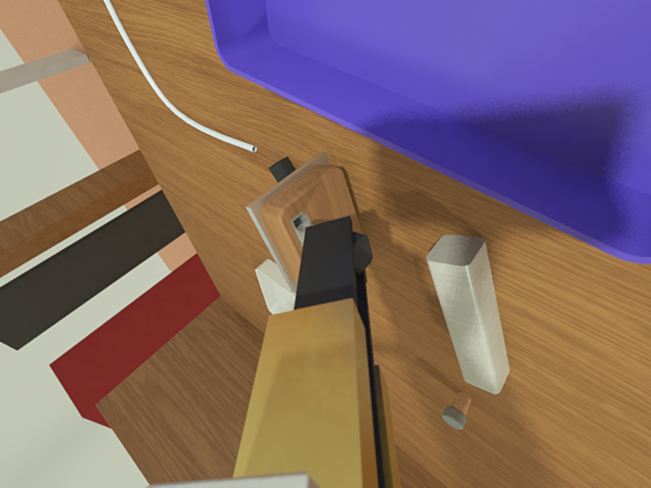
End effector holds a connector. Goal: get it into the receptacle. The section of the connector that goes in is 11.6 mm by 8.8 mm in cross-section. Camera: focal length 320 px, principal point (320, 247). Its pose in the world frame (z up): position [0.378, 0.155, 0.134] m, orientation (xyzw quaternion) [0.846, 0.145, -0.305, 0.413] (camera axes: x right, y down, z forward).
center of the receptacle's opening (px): (301, 226)
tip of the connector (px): (302, 234)
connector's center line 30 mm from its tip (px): (346, 249)
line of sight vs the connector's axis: 45°
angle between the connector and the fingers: 49°
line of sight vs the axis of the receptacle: 42°
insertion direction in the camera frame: [-0.70, -0.20, 0.68]
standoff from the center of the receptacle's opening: 8.8 mm
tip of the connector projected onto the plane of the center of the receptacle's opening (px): (291, 231)
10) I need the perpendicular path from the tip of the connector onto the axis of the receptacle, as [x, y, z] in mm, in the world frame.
[0.6, -1.4, -6.5]
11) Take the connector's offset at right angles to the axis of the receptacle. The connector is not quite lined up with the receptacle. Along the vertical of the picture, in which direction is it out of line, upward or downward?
Downward
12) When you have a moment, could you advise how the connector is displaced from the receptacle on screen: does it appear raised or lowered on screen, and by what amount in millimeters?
Lowered, 3.7 mm
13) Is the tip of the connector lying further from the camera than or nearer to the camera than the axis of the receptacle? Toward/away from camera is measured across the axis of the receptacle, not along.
nearer
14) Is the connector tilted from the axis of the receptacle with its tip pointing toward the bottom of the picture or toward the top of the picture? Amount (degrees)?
up, 3°
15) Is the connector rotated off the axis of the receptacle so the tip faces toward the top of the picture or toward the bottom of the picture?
up
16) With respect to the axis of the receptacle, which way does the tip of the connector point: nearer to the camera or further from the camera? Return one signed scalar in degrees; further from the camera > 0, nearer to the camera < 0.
-1
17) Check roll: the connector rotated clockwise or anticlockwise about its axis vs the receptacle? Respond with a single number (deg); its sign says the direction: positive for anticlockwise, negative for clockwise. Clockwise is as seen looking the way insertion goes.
0
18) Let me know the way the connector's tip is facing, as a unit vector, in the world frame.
[-0.93, -0.36, -0.02]
